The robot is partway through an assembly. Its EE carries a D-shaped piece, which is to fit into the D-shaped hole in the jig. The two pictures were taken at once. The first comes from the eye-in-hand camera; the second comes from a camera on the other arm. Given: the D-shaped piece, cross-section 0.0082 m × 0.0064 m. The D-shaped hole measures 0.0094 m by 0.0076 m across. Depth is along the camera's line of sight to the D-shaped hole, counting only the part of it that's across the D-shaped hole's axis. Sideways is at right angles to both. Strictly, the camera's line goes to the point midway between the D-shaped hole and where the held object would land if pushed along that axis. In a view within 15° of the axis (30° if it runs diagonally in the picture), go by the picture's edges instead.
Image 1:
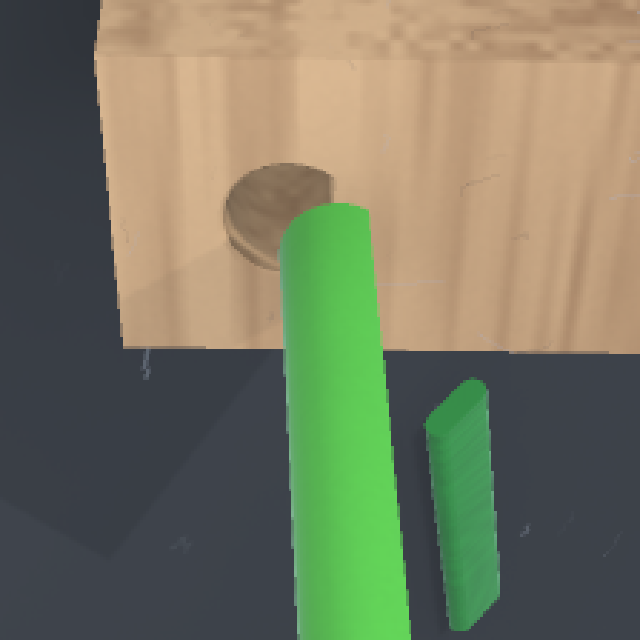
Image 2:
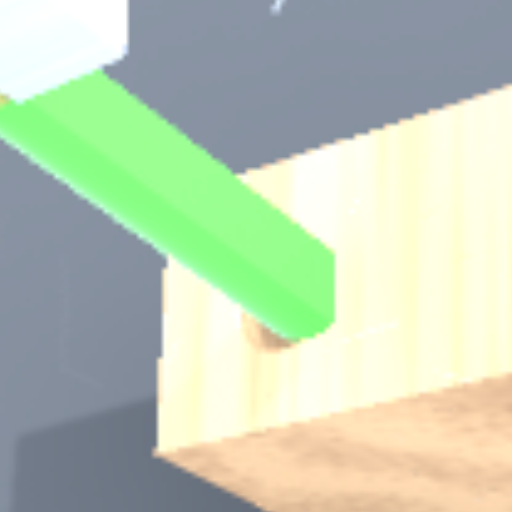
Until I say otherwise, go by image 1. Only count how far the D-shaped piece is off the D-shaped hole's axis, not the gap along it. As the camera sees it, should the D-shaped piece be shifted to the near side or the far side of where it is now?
the near side
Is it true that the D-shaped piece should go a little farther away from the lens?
No
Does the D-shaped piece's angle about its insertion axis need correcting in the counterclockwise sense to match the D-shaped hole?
No.
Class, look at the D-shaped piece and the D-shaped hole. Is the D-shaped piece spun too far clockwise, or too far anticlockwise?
anticlockwise
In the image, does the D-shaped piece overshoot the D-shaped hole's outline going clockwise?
No.
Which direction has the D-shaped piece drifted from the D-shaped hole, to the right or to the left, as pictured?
It has drifted to the right.
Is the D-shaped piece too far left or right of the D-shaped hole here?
right
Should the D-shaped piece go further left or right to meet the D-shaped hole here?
left
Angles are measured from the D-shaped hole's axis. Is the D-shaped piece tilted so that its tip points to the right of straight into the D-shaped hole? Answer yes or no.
no
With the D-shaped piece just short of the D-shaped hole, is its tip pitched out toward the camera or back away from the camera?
Back away from the camera
